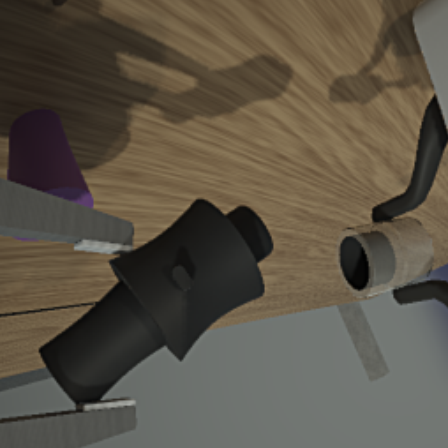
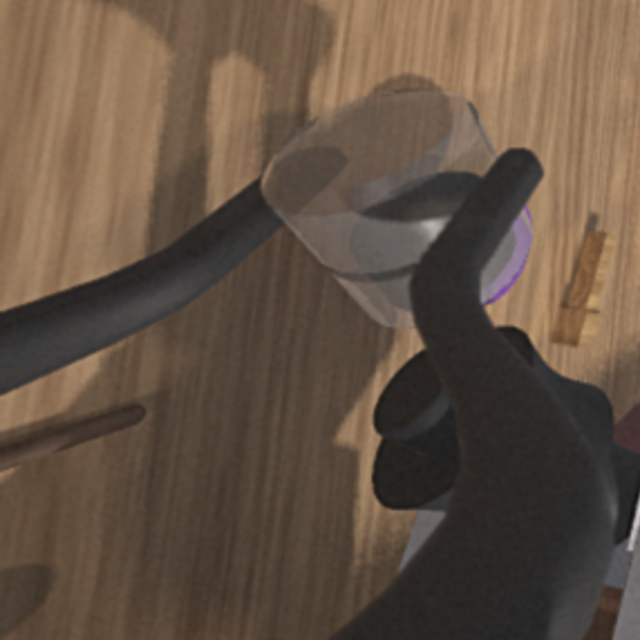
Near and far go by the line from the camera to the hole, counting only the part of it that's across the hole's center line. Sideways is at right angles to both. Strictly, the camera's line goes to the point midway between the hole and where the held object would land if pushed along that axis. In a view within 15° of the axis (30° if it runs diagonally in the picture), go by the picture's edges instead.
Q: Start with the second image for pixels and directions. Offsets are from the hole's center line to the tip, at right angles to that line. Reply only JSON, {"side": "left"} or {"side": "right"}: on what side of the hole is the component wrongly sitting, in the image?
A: {"side": "left"}

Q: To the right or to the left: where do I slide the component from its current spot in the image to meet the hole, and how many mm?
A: To the right, 13.0 mm

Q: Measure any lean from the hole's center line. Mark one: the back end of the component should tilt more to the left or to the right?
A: left

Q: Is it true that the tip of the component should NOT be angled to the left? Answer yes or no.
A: yes
